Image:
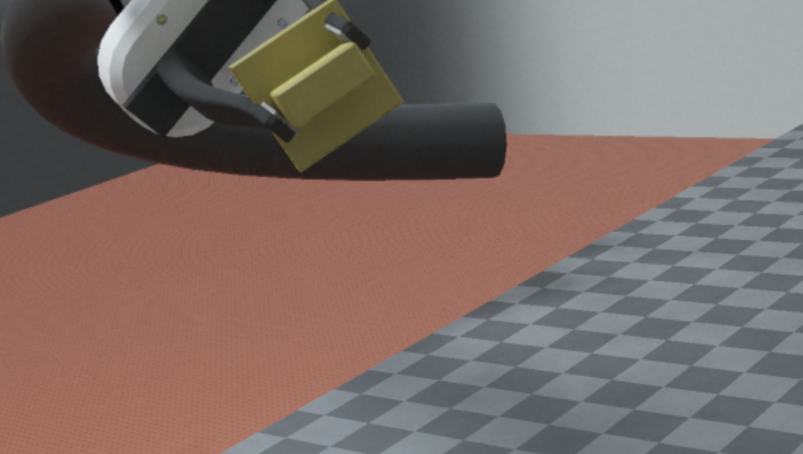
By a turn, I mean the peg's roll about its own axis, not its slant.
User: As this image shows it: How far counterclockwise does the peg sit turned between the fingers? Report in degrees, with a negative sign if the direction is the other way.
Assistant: -17
